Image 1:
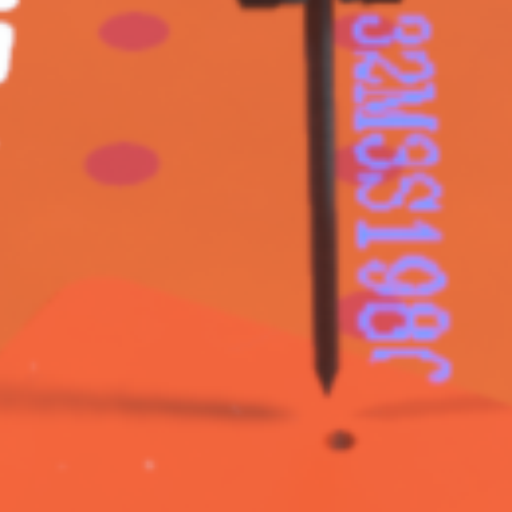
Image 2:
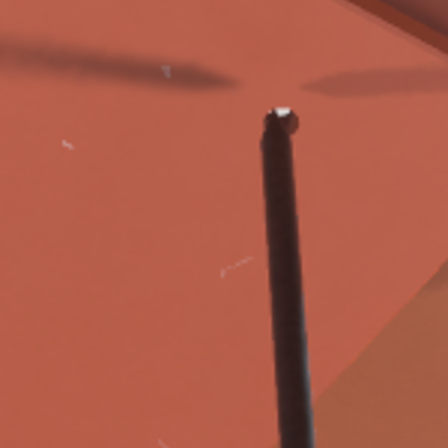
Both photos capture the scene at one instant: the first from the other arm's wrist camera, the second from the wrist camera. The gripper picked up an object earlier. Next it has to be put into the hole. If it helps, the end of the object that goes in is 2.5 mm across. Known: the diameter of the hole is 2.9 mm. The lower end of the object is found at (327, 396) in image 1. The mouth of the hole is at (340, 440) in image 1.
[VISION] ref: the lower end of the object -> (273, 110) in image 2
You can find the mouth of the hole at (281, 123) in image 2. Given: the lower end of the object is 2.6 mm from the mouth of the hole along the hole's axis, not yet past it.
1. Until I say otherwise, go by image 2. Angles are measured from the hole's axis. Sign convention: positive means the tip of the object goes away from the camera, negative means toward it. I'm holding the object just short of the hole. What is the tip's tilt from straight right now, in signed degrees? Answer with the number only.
-4

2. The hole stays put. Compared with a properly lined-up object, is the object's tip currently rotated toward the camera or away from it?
The tip is rotated 4° toward the camera.

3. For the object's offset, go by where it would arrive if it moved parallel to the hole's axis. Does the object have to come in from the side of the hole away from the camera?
No

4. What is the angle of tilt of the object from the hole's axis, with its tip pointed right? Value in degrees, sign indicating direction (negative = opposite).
1

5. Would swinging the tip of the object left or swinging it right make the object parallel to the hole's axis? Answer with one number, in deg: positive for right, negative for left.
-1
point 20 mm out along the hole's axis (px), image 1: (339, 262)
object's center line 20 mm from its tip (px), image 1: (323, 226)
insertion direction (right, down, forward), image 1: [-0.04, 0.75, 0.66]
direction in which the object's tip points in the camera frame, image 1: [-0.03, 0.70, 0.71]
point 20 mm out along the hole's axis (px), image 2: (299, 289)
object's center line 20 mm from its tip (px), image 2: (286, 292)
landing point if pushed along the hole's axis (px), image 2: (271, 90)
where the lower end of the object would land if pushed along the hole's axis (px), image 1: (327, 418)

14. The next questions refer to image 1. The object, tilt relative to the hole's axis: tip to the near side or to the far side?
far side

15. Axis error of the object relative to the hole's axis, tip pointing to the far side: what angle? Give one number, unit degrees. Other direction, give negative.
4

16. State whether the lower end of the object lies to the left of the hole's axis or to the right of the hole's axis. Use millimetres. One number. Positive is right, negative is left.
-1.1

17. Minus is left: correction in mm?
1.1 mm
